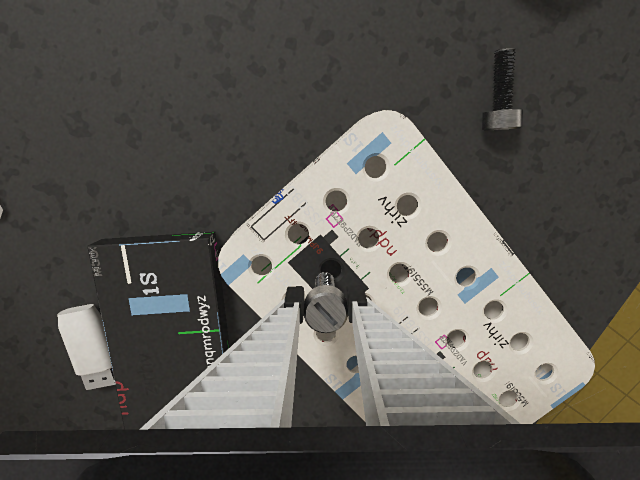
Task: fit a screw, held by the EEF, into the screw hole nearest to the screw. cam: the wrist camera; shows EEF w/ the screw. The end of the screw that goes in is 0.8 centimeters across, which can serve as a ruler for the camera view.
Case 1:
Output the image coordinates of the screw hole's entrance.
[331, 270]
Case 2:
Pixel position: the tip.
[324, 280]
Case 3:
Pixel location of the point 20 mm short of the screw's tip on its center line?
[325, 301]
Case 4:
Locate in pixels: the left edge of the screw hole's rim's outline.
[320, 272]
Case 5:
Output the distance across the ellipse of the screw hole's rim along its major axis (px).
21
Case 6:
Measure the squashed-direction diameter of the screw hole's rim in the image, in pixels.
20
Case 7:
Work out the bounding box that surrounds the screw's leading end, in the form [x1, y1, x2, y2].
[315, 272, 334, 289]
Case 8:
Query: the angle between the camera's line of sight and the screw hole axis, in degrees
18
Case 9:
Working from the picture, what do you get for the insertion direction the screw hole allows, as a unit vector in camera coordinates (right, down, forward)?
[-0.04, -0.24, 0.97]
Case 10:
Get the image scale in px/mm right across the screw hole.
2.4
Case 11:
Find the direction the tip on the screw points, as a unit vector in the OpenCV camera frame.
[0.00, -0.27, 0.96]
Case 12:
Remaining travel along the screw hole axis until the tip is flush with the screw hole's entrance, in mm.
3 mm
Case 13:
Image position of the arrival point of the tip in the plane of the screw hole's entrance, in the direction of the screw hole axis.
[324, 278]
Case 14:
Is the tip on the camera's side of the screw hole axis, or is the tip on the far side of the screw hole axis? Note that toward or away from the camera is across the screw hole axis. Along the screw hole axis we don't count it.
far side
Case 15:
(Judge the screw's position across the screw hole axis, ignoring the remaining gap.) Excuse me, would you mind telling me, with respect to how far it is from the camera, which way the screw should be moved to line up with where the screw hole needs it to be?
Nearer the camera
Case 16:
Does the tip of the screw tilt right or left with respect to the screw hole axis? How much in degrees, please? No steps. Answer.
3° right
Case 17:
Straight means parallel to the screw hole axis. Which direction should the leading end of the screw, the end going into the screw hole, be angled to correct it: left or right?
left
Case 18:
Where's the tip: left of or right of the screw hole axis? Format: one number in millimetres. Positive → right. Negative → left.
-3
